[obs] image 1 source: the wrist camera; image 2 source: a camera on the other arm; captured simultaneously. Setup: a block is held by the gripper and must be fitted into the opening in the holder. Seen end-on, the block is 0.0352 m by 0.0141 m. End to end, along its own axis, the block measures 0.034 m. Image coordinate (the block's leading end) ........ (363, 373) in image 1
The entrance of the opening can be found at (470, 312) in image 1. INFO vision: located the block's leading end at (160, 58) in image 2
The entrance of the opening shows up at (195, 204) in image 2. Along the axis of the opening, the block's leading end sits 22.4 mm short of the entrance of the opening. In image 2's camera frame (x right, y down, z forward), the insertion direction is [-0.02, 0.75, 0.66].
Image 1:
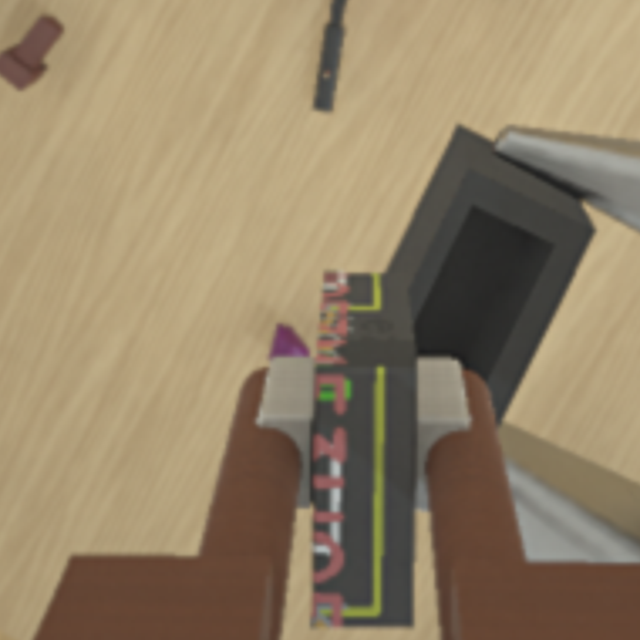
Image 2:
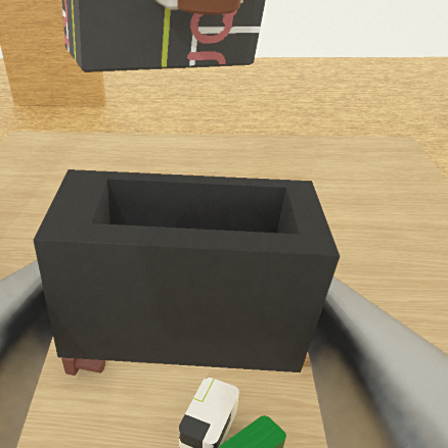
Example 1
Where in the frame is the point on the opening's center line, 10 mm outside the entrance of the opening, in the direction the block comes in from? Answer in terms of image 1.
(474, 338)

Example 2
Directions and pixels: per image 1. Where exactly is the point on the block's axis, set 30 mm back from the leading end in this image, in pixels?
(364, 480)

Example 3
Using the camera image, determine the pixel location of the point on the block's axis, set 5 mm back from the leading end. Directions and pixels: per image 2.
(161, 30)

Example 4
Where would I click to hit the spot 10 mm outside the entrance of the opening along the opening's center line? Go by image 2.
(198, 157)

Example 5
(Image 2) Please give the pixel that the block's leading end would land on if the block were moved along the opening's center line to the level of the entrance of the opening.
(158, 162)

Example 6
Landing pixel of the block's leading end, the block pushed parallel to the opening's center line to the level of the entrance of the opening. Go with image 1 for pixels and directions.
(367, 311)

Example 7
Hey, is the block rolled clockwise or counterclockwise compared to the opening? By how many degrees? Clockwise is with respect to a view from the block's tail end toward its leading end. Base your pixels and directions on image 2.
counterclockwise, 25°

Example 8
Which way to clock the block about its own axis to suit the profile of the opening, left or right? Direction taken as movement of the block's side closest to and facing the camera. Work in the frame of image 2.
left

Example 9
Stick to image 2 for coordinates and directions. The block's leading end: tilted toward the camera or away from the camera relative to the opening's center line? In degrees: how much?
away, 1°

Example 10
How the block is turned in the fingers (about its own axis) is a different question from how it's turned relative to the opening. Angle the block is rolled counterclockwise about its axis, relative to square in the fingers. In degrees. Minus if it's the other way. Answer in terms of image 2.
0

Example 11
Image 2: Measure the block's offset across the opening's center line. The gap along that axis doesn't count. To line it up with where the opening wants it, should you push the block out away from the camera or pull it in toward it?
Pull in

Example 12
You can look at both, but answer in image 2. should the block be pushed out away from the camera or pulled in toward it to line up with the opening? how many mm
pulled in toward the camera, 18.4 mm

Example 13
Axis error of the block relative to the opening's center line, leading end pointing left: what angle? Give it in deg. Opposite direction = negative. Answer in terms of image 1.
3

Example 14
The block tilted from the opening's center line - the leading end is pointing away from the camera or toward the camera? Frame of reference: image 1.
away

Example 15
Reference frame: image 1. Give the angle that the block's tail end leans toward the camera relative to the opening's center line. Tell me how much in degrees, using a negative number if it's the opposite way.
2
